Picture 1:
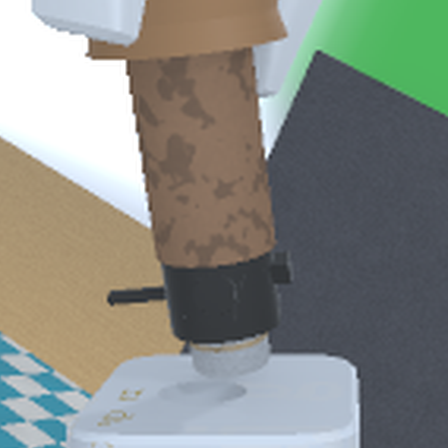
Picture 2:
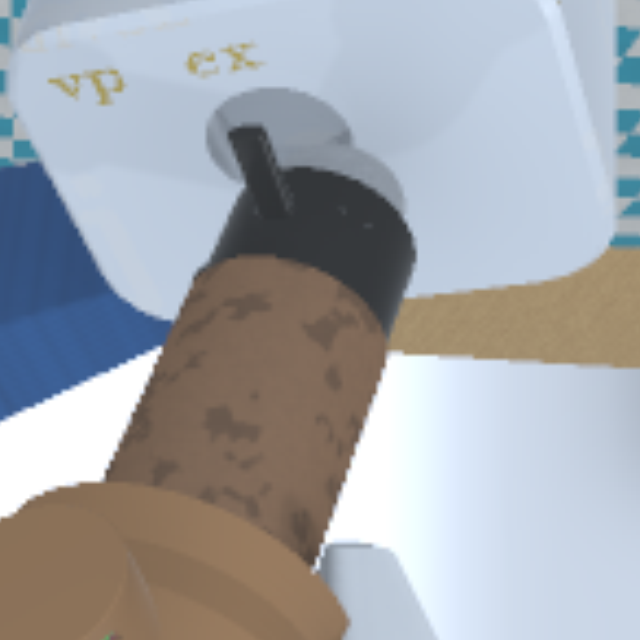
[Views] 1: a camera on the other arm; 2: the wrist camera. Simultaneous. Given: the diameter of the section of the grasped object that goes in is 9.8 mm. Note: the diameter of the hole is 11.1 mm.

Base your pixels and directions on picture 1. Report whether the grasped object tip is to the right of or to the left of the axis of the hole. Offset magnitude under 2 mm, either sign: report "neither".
Right
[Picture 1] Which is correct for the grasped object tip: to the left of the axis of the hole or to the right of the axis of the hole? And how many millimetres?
3.8 mm right
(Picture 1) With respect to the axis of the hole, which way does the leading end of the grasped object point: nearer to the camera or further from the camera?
Further
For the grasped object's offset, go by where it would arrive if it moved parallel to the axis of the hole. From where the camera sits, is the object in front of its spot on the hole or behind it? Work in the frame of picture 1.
behind
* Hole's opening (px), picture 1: [202, 392]
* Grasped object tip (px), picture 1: [232, 363]
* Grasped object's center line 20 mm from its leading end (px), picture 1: [210, 208]
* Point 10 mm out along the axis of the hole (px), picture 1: [199, 312]
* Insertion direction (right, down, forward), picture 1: [0.00, 0.97, 0.26]
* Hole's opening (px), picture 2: [279, 142]
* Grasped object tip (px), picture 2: [341, 191]
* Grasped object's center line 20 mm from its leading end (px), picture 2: [263, 385]
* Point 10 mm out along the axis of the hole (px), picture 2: [262, 239]
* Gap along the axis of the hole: 2.7 mm
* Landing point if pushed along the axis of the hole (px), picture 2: [345, 166]
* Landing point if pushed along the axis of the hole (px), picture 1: [232, 383]
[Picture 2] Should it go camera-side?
Yes.
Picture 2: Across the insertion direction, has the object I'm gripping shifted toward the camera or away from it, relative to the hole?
It has shifted away from the camera.
